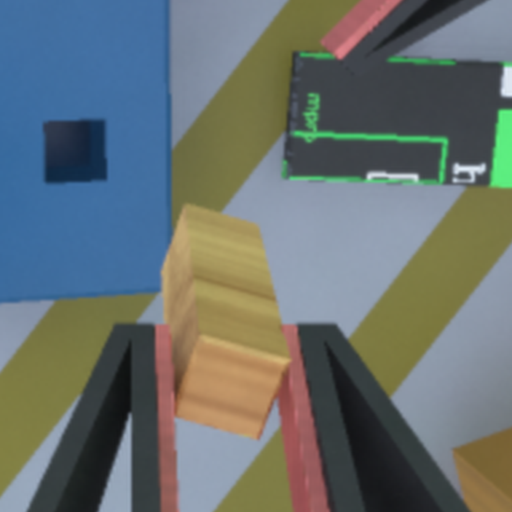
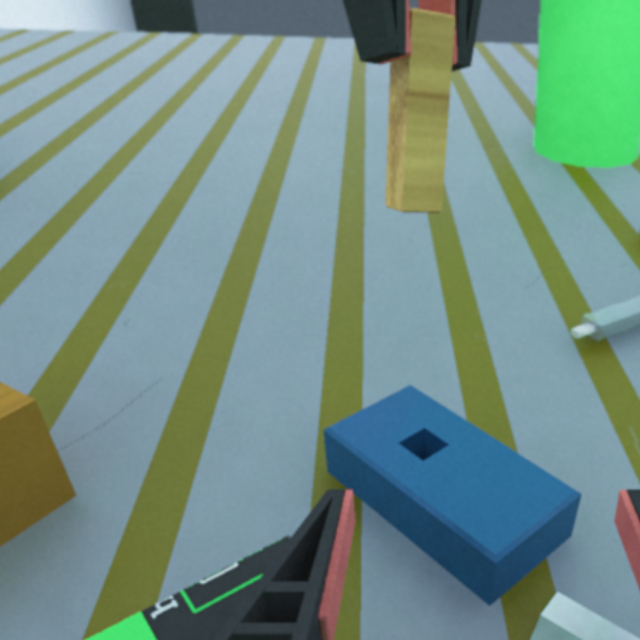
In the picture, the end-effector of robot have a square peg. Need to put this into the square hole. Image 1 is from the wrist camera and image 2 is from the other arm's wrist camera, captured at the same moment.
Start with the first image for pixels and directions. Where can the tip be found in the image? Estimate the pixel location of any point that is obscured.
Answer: (209, 246)
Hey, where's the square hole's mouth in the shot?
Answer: (75, 151)
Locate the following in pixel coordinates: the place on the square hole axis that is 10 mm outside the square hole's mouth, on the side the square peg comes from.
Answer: (87, 163)
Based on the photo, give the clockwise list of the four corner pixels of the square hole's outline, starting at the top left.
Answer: (43, 121), (105, 118), (106, 180), (44, 184)
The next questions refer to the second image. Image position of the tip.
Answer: (413, 210)
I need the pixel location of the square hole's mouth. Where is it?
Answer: (423, 443)
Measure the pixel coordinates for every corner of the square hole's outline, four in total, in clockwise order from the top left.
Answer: (398, 443), (424, 427), (449, 444), (423, 461)
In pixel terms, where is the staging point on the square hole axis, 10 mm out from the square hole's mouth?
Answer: (424, 411)
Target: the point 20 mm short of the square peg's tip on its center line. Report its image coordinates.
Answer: (419, 88)
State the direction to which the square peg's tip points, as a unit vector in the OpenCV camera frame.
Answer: [-0.07, 0.91, 0.41]
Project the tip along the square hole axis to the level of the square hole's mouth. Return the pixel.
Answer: (410, 449)
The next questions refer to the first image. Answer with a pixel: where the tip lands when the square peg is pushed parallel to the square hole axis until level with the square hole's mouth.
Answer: (103, 154)
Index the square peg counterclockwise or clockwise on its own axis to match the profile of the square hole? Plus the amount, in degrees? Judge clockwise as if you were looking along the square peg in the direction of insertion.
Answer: 17° counterclockwise
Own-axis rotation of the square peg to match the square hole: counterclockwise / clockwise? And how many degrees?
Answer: 17° counterclockwise
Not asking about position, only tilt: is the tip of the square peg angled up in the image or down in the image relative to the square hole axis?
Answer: up
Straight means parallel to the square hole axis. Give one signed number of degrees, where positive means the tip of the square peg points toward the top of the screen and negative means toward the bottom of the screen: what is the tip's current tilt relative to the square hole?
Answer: 9
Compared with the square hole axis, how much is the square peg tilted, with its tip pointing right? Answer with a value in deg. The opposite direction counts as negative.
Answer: 11
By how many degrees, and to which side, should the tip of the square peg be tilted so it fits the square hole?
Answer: 11° to the left
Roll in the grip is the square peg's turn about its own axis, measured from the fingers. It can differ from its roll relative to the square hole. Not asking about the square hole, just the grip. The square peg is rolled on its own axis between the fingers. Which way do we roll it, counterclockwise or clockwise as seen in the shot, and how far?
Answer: Counterclockwise, 17°
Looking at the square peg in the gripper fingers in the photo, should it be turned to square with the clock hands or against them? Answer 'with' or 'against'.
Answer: against
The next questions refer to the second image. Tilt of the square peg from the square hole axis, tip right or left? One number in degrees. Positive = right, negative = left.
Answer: -2
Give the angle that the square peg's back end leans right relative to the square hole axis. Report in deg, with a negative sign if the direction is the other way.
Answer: 2
